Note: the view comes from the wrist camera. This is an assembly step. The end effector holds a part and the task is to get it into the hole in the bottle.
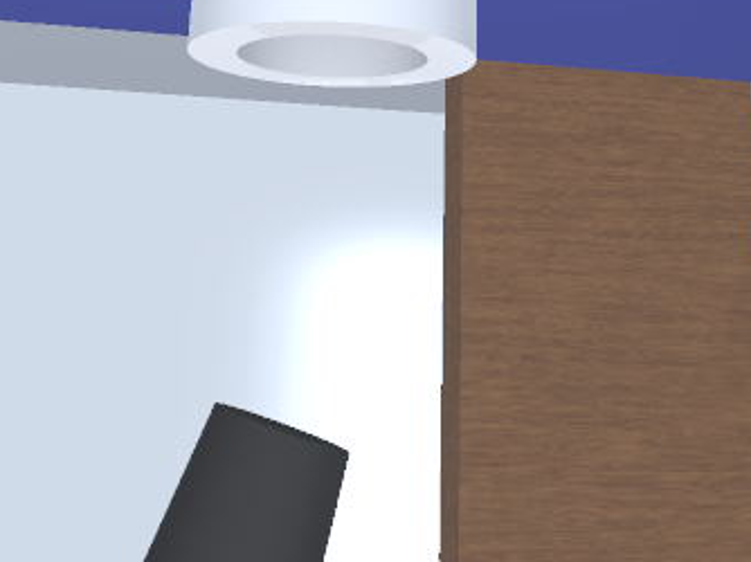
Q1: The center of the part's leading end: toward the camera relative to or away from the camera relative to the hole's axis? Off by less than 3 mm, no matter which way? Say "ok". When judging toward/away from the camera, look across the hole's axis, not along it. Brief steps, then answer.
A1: Leading end at [282, 427], hole at [332, 57]
Gap along the axis ≈ 21.9 mm
Pushed straight in, it lands at [302, 84]
Its miss has a component of 27.6 px away from the camera
Scale that way ≈ 3.17 px/mm
Offset = 27.6 / 3.17 = 8.7 mm
=> away
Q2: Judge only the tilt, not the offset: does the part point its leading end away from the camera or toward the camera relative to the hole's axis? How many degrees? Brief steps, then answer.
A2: If it were straight, the part would be seen about 94° from end-on
It's seen about 93° from end-on
Its tail end leans 94 - 93 = 1° toward the camera, so its leading end points away from the camera
=> away, 1°
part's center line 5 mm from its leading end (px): [253, 511]
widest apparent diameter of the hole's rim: 191 px
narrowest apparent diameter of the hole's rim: 42 px
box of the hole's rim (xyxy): [237, 34, 427, 77]
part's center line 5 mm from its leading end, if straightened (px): [277, 516]
